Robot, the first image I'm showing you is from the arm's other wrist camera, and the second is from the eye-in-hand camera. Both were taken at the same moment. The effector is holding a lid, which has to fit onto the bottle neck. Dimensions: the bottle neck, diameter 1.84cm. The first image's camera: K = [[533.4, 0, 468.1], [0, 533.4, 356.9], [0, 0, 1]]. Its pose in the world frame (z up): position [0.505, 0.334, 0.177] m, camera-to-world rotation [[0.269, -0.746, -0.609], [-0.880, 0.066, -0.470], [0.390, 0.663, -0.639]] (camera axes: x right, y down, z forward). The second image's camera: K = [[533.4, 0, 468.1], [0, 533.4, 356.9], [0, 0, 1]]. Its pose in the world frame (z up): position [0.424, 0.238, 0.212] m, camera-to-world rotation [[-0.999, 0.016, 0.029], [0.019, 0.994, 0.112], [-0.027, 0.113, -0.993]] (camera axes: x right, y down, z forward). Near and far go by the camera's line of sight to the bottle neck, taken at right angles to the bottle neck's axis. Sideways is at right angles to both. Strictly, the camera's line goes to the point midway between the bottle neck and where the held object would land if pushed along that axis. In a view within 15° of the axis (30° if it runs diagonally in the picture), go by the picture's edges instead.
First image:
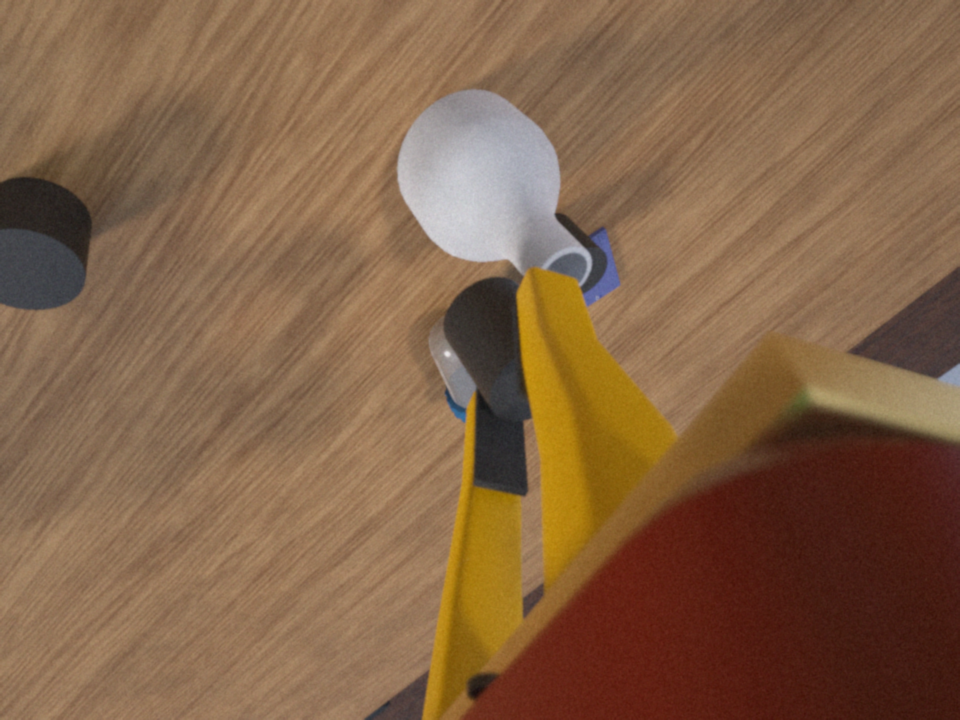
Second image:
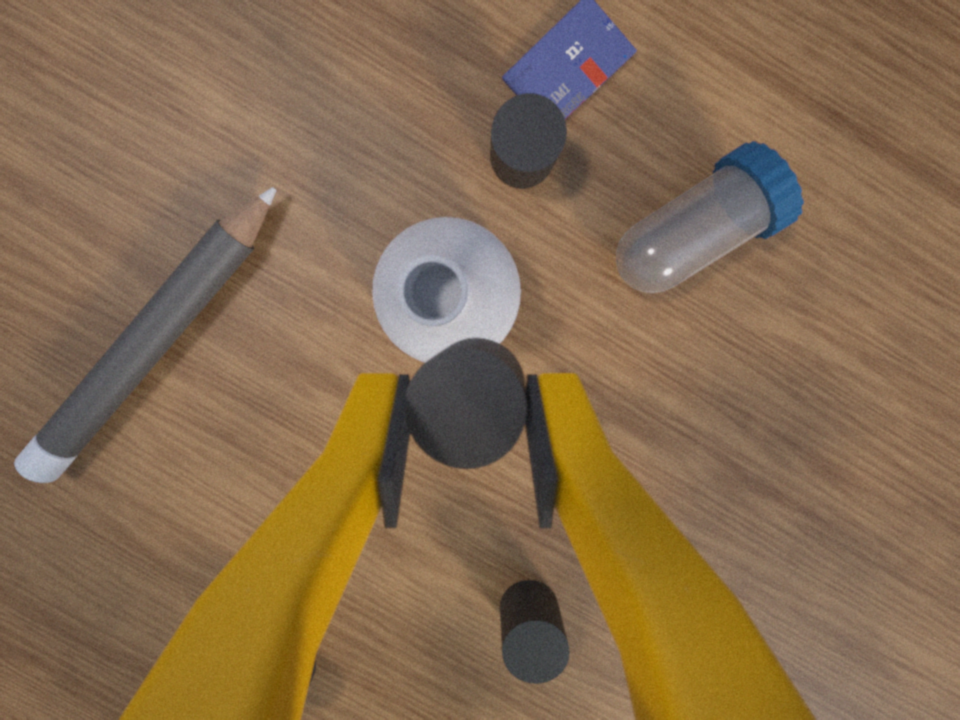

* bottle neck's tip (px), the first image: (564, 275)
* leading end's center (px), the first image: (484, 315)
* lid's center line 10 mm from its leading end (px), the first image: (501, 337)
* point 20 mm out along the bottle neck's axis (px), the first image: (602, 318)
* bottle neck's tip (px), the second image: (432, 291)
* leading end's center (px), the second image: (476, 385)
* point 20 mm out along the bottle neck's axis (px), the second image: (423, 290)
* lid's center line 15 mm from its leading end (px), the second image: (471, 396)
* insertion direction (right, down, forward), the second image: [0.03, -0.11, 0.99]
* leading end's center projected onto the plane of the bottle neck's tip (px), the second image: (476, 383)
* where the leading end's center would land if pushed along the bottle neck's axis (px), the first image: (479, 308)
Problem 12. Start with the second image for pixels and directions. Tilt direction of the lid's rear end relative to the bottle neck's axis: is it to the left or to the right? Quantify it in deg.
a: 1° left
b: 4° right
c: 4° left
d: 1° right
c
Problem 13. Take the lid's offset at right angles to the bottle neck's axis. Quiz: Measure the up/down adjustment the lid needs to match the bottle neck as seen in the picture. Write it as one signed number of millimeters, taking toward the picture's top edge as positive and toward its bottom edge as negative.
+24.1 mm
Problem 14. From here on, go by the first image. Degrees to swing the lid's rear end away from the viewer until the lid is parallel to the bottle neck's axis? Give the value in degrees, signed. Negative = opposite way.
3
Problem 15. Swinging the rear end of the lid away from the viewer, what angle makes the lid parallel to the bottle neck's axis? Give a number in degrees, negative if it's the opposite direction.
3
